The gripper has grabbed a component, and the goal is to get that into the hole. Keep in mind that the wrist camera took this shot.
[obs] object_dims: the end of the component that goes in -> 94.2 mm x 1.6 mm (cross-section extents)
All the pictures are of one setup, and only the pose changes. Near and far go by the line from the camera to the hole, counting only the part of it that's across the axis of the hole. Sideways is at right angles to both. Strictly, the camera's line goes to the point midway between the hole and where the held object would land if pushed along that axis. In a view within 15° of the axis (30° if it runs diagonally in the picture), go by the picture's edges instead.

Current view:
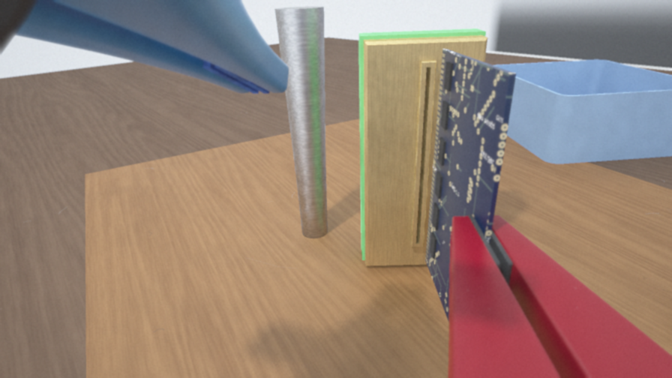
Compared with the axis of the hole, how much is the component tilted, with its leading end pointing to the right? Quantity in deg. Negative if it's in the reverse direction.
-2.4
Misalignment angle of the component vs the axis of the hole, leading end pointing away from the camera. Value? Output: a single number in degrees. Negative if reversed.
1.4
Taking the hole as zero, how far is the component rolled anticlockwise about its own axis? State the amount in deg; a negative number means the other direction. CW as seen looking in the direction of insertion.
-1.0
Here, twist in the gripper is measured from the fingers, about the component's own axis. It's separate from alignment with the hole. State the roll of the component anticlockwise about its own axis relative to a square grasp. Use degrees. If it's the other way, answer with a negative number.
-1.0
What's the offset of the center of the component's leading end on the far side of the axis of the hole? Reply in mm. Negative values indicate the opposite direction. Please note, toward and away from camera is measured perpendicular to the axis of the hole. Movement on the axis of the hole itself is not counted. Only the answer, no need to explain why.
-10
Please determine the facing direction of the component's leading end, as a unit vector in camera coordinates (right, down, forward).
[-0.01, -0.40, 0.91]

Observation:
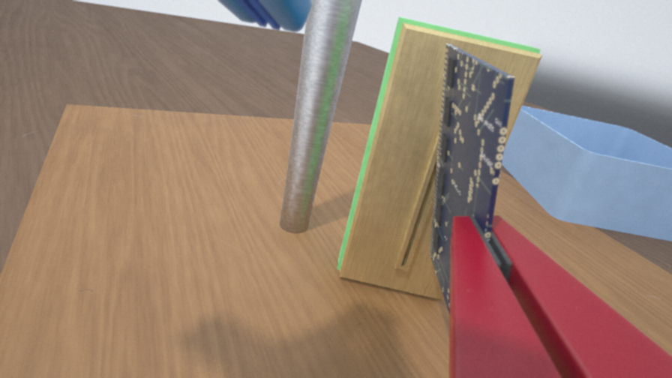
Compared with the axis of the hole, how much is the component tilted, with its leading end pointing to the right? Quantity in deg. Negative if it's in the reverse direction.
-4.1
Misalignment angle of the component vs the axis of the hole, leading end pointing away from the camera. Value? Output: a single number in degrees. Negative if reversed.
-3.4
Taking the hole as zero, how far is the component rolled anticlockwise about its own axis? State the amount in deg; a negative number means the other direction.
13.5
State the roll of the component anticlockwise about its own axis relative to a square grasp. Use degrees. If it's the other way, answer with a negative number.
0.0
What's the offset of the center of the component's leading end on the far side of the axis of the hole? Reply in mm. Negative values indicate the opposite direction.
-8
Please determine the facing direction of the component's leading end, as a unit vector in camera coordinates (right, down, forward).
[0.01, -0.44, 0.90]

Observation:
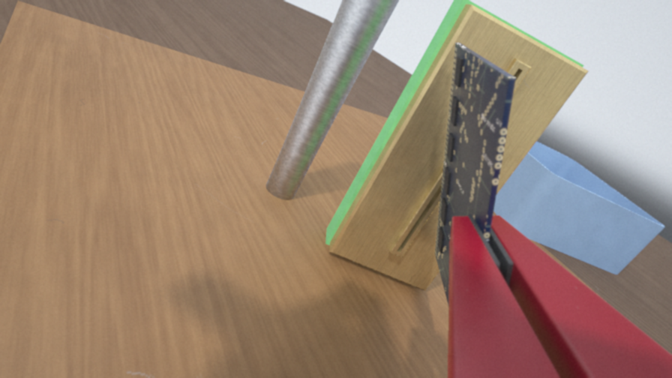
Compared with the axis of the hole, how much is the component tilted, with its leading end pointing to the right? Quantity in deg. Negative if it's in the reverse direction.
2.2
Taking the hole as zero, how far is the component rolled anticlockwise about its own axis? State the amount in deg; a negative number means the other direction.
27.3
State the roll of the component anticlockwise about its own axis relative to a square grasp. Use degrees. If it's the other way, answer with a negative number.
-0.5
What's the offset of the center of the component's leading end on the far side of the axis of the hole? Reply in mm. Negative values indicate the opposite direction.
-7
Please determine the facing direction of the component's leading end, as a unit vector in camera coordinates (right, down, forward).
[0.06, -0.45, 0.89]
